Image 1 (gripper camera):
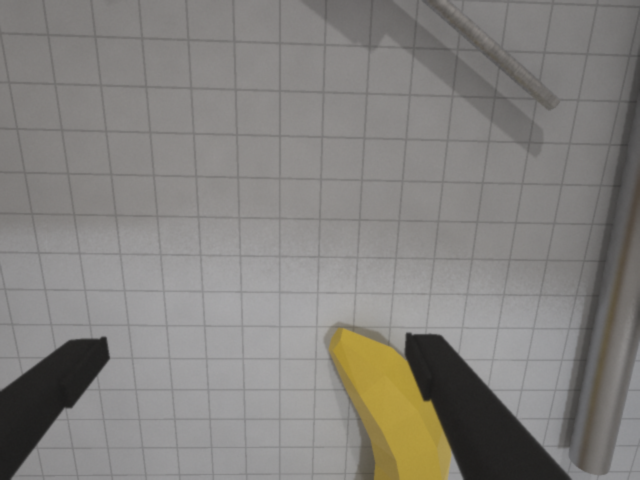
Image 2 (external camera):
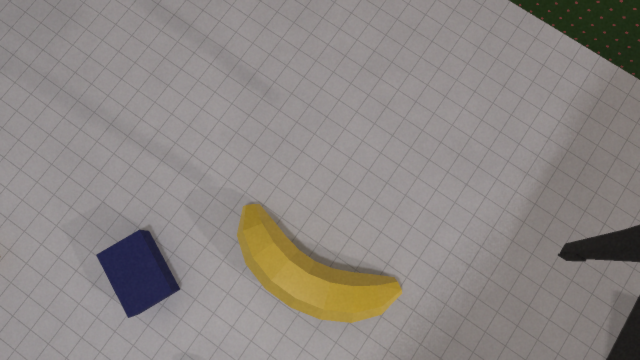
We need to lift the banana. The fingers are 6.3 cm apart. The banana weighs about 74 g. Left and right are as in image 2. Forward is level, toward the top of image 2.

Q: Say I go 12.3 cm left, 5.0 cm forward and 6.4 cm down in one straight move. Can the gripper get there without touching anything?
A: No.
